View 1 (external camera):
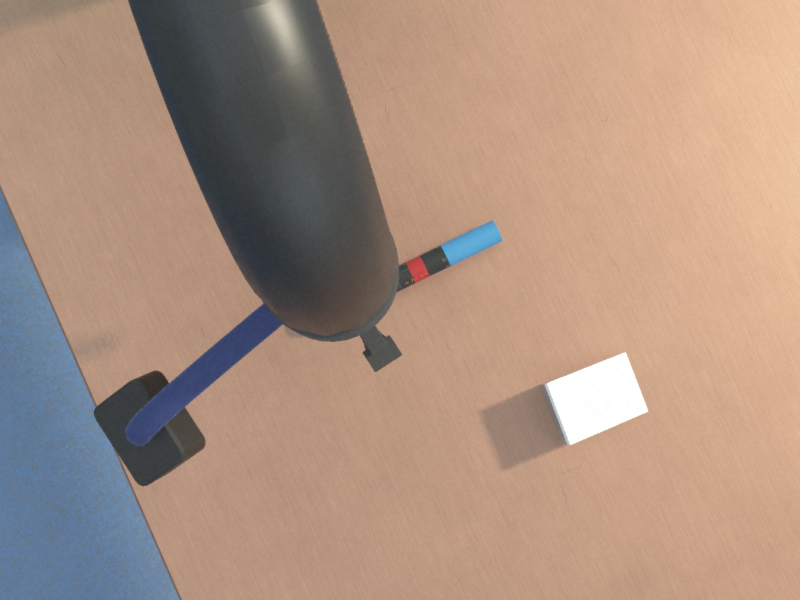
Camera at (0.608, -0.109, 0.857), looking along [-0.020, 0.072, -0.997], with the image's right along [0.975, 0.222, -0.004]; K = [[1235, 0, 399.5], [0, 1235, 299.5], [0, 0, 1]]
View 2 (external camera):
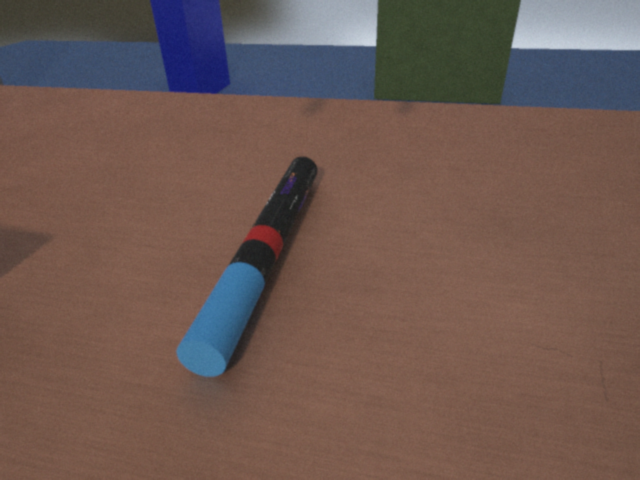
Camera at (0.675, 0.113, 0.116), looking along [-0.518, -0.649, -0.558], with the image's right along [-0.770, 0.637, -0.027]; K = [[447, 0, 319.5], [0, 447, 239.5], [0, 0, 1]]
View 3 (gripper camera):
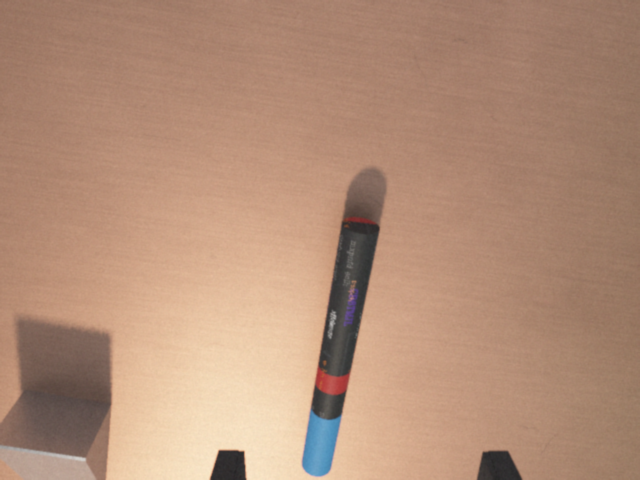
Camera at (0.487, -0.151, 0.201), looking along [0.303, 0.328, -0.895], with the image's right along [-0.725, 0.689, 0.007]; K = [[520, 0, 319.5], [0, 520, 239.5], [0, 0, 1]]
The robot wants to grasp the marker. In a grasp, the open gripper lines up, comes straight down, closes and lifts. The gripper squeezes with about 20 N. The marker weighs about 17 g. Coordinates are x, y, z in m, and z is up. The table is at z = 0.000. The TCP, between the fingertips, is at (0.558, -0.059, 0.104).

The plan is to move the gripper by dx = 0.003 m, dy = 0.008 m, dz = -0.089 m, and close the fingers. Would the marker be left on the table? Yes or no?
Yes

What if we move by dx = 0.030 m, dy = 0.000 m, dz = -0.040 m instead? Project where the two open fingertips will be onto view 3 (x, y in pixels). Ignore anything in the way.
(201, 412) and (376, 412)
